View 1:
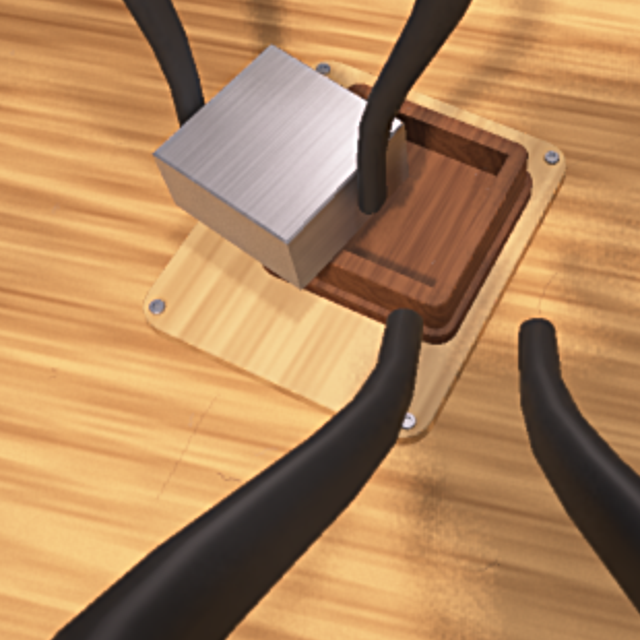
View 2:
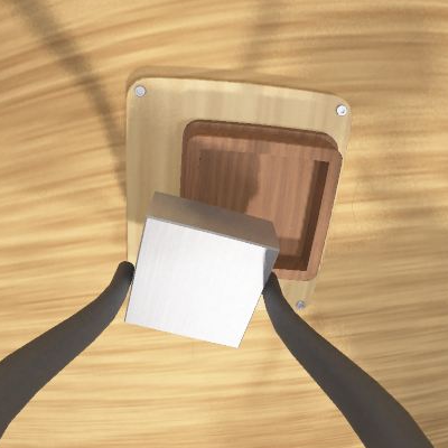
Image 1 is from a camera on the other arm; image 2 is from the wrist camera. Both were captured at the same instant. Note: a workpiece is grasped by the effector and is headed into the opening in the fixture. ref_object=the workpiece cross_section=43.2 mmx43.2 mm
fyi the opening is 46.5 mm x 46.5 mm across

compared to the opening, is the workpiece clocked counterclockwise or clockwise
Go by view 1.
clockwise

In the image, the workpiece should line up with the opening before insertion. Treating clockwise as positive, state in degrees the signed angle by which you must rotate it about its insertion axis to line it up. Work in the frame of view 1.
-11°

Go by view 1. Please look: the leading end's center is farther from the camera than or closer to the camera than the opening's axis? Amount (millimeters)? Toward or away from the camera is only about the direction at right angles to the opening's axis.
Closer, 1 mm

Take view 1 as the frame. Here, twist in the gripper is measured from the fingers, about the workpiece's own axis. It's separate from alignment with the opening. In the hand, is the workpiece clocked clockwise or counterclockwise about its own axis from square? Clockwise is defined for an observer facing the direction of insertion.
Clockwise

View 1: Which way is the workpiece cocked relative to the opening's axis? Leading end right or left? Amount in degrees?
0°

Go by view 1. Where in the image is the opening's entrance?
(394,187)

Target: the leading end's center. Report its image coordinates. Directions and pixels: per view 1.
(293,191)

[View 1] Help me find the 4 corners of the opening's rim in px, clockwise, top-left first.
(359,96), (509,154), (433,287), (276,221)

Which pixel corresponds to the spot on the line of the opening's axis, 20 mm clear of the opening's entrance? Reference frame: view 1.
(390,140)

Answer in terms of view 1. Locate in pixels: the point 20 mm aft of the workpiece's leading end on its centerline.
(279,142)

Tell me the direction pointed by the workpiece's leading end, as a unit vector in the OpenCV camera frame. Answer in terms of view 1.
[0.01, 0.43, 0.90]

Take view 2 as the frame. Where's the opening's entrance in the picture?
(258,213)

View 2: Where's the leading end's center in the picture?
(199,256)

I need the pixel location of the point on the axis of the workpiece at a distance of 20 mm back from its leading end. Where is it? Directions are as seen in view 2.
(197,285)

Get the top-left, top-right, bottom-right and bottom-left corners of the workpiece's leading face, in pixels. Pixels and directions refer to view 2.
(156,192), (270,221), (235,311), (135,287)

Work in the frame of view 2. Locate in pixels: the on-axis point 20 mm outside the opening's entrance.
(264,238)

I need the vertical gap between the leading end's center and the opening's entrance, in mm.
6 mm

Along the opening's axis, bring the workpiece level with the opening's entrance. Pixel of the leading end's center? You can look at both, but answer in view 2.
(199,248)

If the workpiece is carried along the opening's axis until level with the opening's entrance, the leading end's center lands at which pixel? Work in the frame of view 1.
(297,205)

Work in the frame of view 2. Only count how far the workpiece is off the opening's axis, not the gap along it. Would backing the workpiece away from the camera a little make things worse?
Yes

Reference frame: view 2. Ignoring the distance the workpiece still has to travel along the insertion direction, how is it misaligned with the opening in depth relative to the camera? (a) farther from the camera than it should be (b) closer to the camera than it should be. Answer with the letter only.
a

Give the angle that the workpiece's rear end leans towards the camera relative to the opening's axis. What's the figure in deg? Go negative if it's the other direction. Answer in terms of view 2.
0
